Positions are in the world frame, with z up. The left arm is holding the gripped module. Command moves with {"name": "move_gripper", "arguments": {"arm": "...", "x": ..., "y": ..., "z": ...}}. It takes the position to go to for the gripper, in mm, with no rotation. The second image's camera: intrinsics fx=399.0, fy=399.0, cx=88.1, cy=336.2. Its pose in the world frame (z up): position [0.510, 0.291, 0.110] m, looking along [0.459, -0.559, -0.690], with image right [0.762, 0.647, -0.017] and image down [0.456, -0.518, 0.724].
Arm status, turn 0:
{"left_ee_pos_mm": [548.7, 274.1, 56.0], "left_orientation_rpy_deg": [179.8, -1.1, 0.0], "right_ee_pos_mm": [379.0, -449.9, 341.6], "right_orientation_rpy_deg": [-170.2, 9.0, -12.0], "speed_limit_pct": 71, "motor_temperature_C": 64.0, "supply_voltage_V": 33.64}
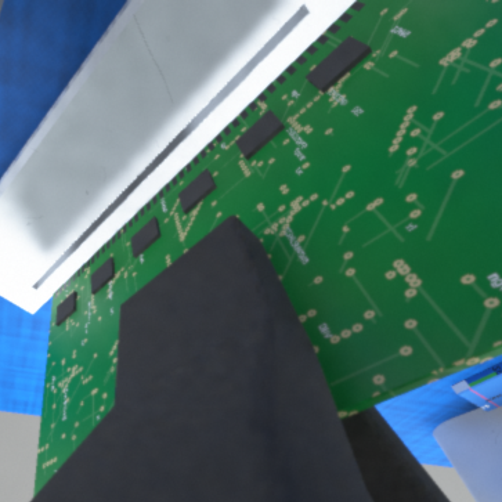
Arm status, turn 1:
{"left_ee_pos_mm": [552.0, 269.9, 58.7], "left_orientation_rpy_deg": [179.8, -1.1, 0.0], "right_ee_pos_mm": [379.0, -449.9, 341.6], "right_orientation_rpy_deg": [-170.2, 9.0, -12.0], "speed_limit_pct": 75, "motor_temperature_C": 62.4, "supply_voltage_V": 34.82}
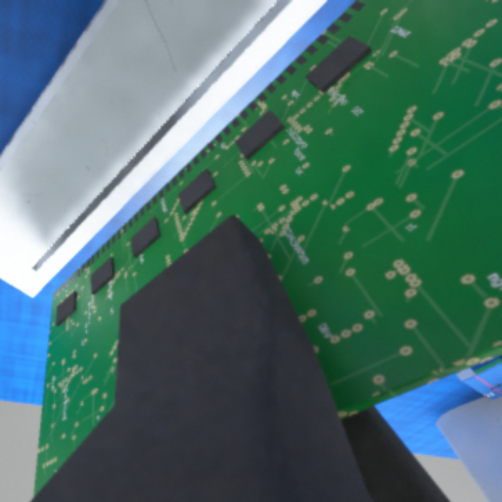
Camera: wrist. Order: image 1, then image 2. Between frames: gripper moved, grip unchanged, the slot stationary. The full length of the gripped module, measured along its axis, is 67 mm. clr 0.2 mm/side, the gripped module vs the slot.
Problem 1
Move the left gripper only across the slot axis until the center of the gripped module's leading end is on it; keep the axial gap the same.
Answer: {"name": "move_gripper", "arguments": {"arm": "left", "x": 546.8, "y": 263.9, "z": 58.7}}
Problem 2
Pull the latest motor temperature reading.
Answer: 62.4 C
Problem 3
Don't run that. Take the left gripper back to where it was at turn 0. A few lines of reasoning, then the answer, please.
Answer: Now at [552.0, 269.9, 58.7]
Move by [-3.3, 4.2, -2.7]
x: 552.0 - 3.3 = 548.7
y: 269.9 + 4.2 = 274.1
z: 58.7 - 2.7 = 56.0
Answer: {"name": "move_gripper", "arguments": {"arm": "left", "x": 548.7, "y": 274.1, "z": 56.0}}
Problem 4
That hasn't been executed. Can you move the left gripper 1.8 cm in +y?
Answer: {"name": "move_gripper", "arguments": {"arm": "left", "x": 552.0, "y": 287.9, "z": 58.7}}
